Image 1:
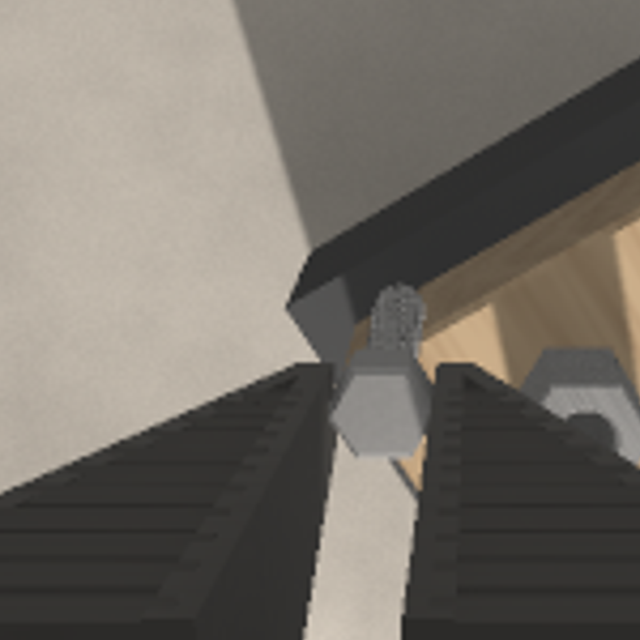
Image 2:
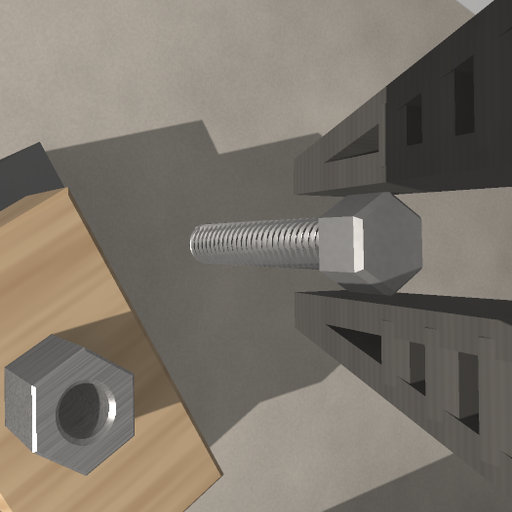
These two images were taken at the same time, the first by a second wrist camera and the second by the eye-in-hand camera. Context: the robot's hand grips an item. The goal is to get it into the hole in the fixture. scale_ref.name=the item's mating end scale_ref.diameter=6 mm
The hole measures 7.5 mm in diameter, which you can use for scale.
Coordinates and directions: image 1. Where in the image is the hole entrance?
(585, 440)
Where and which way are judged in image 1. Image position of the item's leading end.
(400, 307)
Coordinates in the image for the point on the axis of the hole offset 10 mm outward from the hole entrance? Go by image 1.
(593, 477)
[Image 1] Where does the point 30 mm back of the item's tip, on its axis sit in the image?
(382, 408)
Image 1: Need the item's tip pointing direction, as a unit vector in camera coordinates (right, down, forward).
[0.00, -0.31, 0.95]
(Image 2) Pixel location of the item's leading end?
(205, 243)
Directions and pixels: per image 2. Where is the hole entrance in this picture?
(86, 412)
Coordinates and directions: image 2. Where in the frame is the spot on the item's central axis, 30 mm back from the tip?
(378, 243)
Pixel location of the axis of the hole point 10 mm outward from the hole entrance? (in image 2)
(120, 433)
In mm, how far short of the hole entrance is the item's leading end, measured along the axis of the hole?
1.6 mm
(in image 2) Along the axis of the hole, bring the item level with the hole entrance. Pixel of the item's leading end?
(199, 243)
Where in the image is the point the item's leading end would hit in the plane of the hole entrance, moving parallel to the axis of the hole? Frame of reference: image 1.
(400, 302)
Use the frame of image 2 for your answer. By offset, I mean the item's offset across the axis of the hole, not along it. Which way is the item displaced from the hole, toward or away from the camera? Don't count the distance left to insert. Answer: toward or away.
away
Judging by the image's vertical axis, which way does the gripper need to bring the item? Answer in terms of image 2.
Down
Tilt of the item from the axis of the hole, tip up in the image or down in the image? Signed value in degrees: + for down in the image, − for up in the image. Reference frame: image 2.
0
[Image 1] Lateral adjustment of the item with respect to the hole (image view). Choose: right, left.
Right
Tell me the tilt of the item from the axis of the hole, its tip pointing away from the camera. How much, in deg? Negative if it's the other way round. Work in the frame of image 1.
0
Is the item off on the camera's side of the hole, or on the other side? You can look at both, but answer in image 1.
the camera's side
